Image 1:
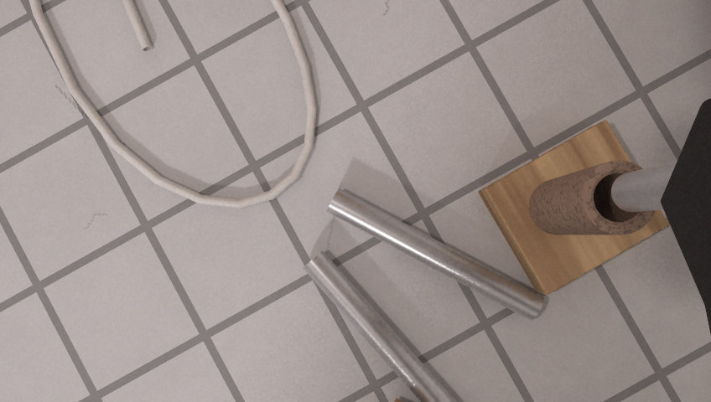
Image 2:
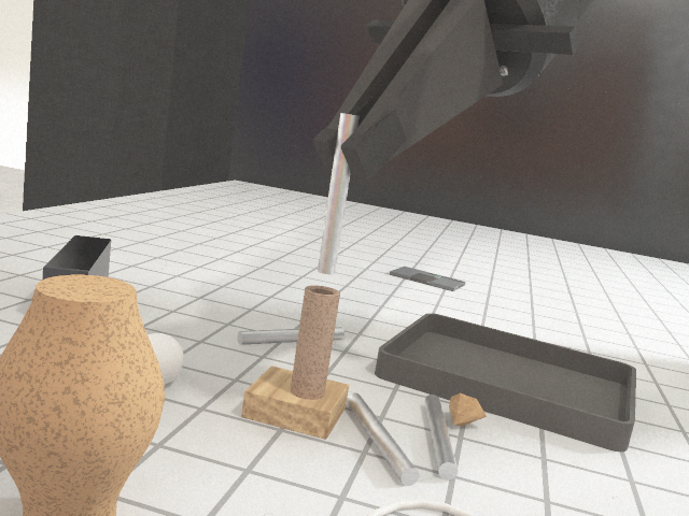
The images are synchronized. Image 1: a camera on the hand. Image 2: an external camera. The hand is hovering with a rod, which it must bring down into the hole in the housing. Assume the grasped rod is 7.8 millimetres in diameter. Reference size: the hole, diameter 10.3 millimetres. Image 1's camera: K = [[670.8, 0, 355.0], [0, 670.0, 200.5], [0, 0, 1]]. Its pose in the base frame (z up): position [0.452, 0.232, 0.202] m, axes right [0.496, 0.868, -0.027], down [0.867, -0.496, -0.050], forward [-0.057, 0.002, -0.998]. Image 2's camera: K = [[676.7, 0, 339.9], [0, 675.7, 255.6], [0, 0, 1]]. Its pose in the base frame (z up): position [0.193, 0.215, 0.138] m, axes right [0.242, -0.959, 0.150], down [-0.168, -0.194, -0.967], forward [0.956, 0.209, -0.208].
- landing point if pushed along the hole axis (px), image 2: (323, 291)
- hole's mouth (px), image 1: (619, 197)
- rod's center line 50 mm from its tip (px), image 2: (343, 156)
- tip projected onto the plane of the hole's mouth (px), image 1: (615, 194)
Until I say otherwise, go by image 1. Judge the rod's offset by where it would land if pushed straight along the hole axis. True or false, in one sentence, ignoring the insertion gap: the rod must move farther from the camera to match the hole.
True, it must move farther from the camera.
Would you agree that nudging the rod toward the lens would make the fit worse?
Yes
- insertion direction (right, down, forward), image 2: [-0.15, 0.97, 0.21]
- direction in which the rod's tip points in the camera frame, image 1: [0.03, 0.05, 1.00]
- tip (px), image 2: (326, 272)
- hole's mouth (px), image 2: (322, 290)
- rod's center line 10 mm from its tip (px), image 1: (652, 188)
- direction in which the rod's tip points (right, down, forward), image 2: [-0.15, 0.97, 0.21]
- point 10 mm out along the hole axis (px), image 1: (638, 194)
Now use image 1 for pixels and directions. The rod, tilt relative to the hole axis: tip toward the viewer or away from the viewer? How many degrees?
toward, 0.1°
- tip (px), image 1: (631, 192)
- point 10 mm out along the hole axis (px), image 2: (326, 268)
